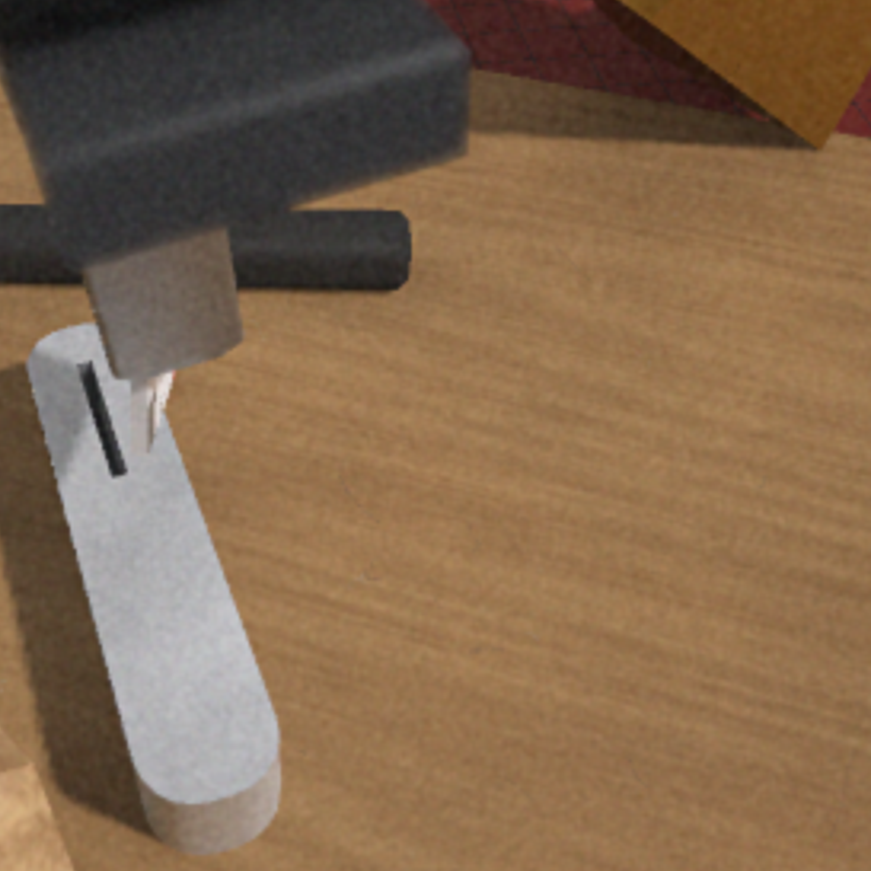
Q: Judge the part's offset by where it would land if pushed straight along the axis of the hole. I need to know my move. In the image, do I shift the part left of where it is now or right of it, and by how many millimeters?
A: Left of it, 9 mm

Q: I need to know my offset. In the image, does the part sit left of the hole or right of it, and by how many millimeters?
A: Right of it, 9 mm

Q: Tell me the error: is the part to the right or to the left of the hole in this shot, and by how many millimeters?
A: To the right, 9 millimeters

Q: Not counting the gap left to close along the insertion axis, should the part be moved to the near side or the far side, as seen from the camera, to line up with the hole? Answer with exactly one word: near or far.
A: far

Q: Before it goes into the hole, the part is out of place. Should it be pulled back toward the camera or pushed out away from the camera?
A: Pushed out

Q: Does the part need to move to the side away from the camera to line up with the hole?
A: Yes

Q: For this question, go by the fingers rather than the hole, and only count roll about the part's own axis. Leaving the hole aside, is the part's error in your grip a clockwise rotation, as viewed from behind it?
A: Yes

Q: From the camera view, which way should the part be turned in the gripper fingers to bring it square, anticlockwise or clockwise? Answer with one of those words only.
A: anticlockwise

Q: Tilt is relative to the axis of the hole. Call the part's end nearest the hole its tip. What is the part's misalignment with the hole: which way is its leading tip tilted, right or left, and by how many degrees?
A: Left, 5 degrees

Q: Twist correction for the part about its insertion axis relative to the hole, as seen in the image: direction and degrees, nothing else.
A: counterclockwise 28°
